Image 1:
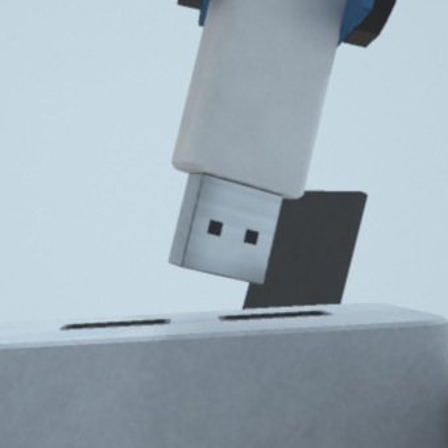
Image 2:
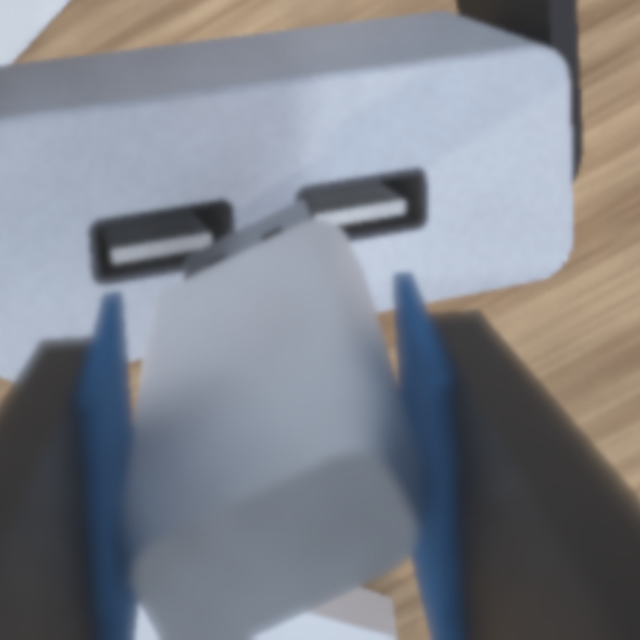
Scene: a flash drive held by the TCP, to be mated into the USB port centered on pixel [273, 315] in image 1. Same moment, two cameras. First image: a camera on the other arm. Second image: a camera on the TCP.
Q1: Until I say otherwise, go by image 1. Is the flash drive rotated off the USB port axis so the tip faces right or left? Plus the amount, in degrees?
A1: left, 17 degrees

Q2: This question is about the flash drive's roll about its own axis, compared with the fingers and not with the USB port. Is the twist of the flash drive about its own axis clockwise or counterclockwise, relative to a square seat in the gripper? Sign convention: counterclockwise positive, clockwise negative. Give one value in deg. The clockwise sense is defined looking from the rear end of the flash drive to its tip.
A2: 23

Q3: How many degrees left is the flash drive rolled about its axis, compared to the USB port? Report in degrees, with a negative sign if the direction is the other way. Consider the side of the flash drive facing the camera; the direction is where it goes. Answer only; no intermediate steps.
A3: -23

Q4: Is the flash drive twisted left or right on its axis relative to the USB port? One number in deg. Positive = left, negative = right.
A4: -23

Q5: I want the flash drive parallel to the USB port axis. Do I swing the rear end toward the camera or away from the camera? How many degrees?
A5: 0 degrees

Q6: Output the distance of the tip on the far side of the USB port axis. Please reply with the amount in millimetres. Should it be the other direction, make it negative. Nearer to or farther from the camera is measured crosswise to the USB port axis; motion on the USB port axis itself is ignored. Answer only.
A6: -1.0

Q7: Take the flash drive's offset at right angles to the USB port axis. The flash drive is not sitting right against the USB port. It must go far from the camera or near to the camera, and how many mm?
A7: Far from the camera, by 1.0 mm.

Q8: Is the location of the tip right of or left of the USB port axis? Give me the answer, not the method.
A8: left

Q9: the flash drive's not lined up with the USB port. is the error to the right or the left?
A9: to the left

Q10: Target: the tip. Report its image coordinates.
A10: [215, 274]

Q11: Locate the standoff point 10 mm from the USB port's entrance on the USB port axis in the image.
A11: [267, 237]

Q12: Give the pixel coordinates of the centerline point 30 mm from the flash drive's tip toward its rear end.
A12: [267, 50]

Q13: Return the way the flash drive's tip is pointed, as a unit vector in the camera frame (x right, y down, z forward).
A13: [-0.23, 0.97, -0.05]

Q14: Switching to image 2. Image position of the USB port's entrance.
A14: [163, 241]

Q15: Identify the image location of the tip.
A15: [254, 248]

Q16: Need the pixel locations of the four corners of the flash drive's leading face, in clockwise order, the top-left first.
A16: [184, 255], [303, 197], [324, 240], [206, 297]

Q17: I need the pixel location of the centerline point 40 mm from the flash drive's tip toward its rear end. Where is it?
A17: [268, 469]

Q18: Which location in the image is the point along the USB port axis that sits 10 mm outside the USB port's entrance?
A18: [192, 280]

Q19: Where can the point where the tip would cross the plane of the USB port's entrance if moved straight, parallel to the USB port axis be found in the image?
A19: [236, 228]

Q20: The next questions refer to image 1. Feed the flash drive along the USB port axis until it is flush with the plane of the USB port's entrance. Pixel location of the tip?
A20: [218, 318]
